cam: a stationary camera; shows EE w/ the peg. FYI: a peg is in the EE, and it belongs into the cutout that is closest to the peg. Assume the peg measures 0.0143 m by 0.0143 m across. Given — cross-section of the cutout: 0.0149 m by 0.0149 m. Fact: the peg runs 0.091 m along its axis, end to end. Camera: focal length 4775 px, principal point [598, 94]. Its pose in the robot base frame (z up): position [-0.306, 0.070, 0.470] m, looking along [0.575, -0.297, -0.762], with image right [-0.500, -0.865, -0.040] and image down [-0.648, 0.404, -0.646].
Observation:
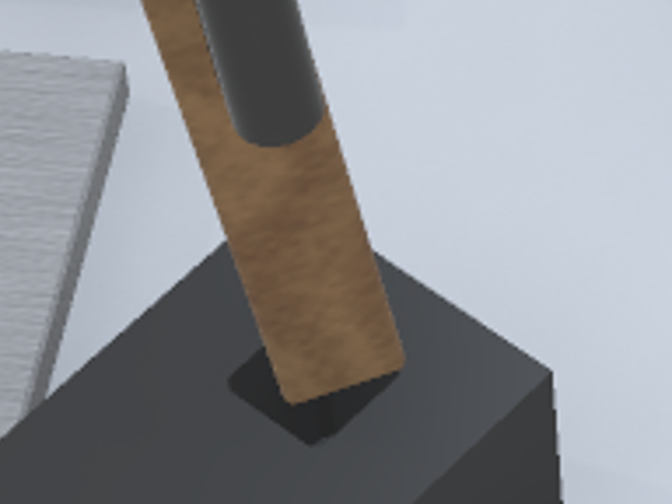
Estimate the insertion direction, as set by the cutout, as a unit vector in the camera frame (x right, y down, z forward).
[0.04, 0.65, 0.76]
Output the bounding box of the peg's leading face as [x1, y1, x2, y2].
[252, 260, 408, 406]
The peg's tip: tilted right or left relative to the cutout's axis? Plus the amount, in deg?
Right, 5°
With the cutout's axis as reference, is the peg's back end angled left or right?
Left
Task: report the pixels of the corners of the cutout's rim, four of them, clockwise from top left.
[220, 384], [310, 303], [406, 369], [316, 451]
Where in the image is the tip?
[329, 333]
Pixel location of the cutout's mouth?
[313, 376]
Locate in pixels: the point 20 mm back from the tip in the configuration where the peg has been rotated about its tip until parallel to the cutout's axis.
[314, 222]
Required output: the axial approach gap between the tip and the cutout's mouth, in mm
4.9 mm
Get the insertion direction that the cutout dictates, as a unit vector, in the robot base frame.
[0.00, 0.00, -1.00]
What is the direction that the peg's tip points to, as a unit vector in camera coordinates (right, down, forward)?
[0.10, 0.50, 0.86]
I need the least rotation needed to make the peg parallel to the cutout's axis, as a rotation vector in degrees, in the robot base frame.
[8, 7, 0]
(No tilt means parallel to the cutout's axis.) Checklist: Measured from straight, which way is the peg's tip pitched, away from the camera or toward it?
The tip is pitched 10° away from the camera.
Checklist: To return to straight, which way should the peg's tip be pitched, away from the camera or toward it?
The tip should be pitched 10° toward the camera.
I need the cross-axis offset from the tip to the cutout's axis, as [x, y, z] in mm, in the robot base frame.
[-1.0, 3.1, 0.0]
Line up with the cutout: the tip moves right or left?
Left
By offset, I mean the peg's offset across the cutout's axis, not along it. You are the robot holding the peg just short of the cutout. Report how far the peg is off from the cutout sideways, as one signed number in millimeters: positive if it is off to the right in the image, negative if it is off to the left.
+2.5 mm
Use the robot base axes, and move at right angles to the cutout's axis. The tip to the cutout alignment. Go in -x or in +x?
-x
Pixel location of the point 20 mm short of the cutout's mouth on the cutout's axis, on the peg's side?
[298, 267]
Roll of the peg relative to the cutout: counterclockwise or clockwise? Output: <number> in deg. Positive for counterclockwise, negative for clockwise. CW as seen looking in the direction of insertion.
-32
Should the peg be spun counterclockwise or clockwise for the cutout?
Counterclockwise
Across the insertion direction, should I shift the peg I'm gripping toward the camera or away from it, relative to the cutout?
I should shift it toward the camera.
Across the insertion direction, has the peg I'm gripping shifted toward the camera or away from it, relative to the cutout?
It has shifted away from the camera.
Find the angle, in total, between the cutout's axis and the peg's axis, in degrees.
11°
